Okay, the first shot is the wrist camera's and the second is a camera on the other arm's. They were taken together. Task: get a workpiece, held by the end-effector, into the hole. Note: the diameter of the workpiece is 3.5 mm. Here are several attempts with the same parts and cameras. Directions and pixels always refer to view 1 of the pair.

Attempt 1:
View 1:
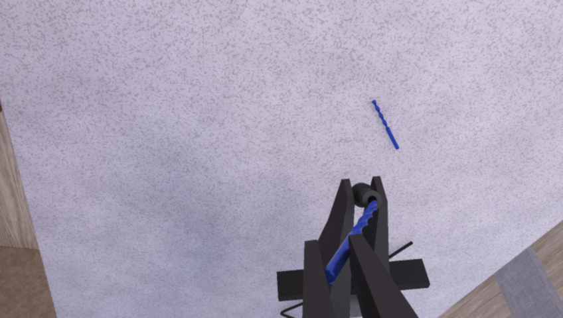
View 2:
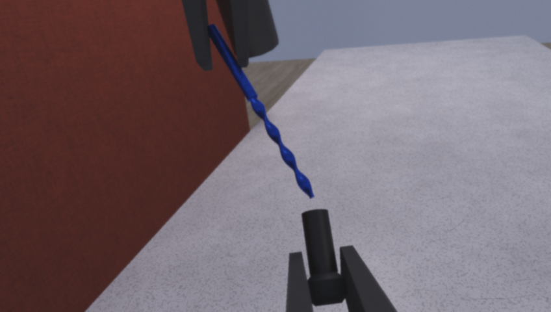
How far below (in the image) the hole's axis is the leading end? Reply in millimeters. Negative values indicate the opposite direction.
1
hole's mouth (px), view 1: [372, 200]
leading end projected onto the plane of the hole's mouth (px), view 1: [372, 203]
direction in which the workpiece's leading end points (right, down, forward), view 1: [0.37, -0.17, 0.91]
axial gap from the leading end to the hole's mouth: 4 mm

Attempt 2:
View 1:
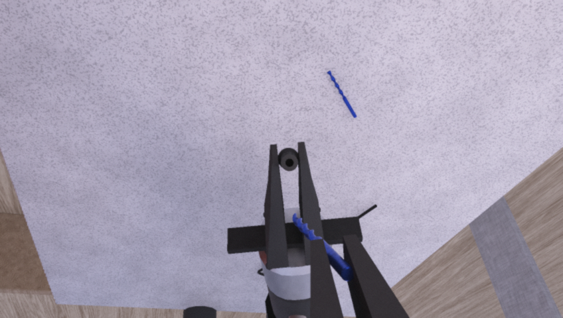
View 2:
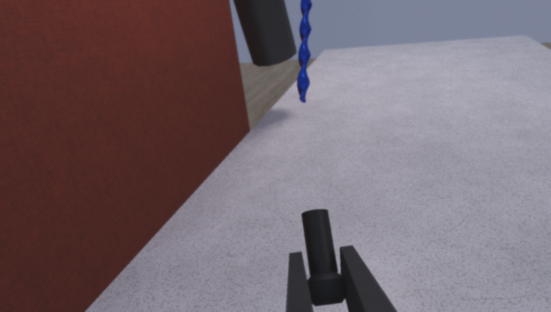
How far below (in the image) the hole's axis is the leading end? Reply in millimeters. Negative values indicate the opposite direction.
18
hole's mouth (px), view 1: [289, 162]
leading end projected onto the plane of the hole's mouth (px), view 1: [292, 203]
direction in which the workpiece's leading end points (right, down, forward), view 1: [-0.19, -0.06, 0.98]
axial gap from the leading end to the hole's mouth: 25 mm
